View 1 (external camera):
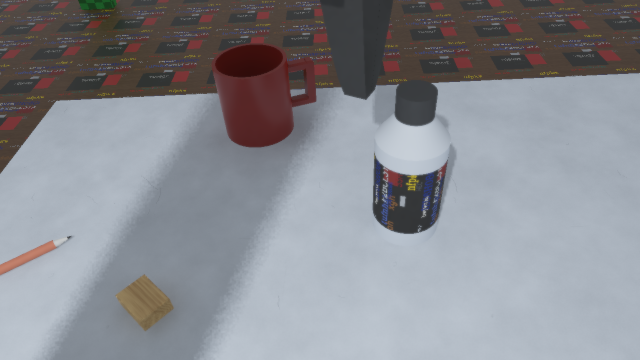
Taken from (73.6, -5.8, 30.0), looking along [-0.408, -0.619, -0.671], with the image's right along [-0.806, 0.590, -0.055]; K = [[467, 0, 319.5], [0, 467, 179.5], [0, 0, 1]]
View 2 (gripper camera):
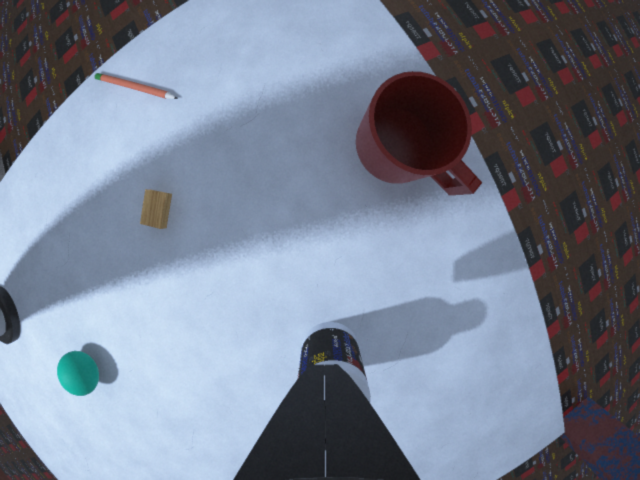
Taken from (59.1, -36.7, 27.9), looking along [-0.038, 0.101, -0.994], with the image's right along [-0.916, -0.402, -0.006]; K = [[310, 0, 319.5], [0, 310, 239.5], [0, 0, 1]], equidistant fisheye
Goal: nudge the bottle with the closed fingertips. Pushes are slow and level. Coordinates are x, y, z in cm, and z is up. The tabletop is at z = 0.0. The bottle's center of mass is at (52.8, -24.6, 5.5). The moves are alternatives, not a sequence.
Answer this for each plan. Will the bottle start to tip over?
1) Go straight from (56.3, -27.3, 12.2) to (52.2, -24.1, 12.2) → Yes
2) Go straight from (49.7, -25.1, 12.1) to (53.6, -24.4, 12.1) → Yes
